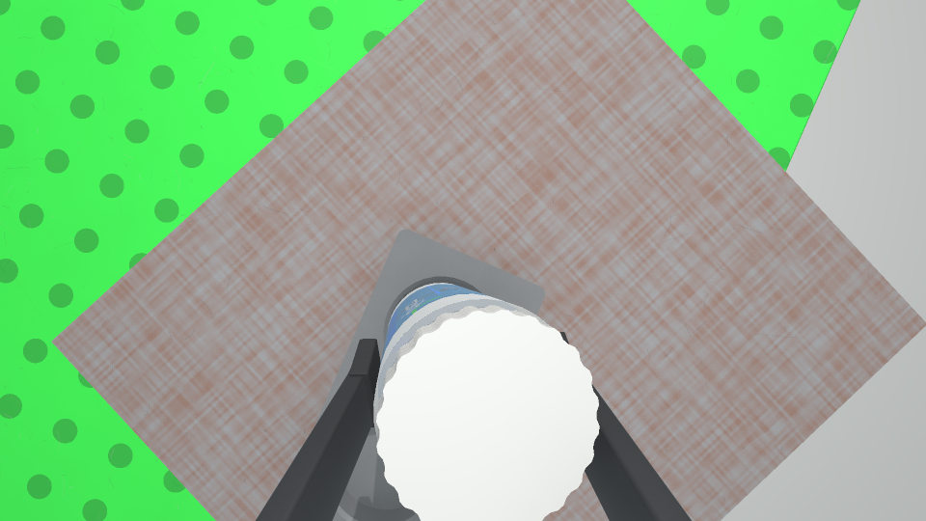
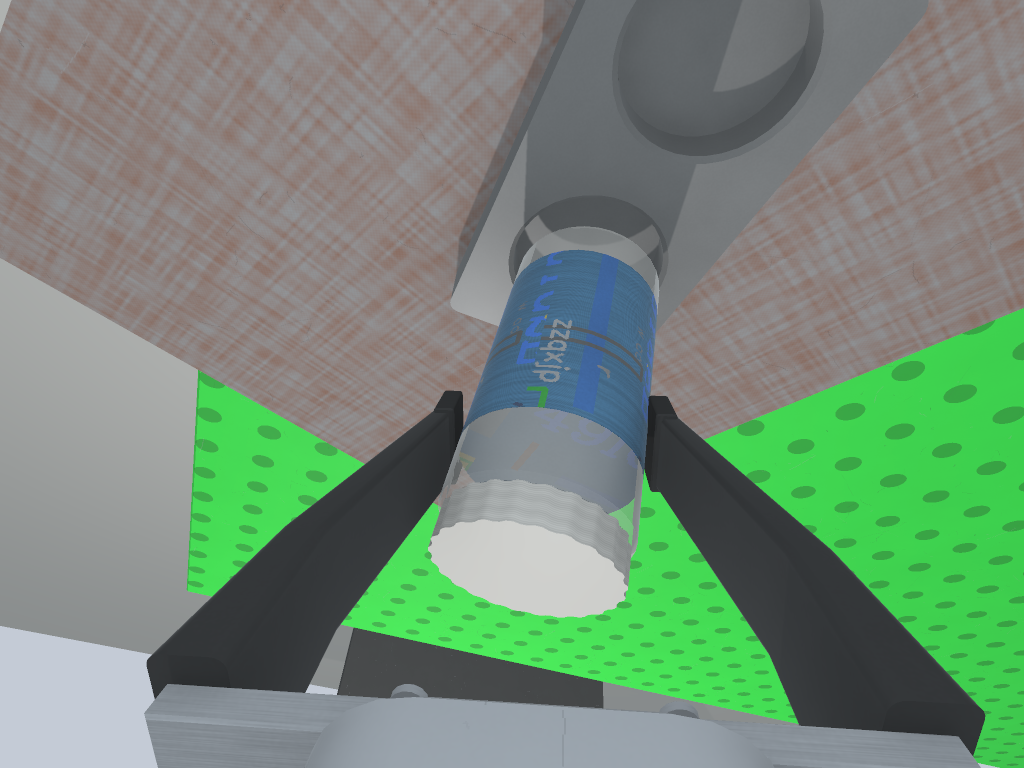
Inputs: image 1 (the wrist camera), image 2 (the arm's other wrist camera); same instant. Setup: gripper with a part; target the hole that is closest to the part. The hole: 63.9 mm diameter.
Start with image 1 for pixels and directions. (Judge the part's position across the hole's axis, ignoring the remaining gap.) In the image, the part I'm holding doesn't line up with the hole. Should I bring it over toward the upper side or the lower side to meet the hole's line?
lower

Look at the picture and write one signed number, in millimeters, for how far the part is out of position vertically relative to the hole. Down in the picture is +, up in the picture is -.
-1.3 mm

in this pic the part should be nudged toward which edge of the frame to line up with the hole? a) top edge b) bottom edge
b

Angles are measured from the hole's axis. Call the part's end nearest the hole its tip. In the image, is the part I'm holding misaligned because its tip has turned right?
No

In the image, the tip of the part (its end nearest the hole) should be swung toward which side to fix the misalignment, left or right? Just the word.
right
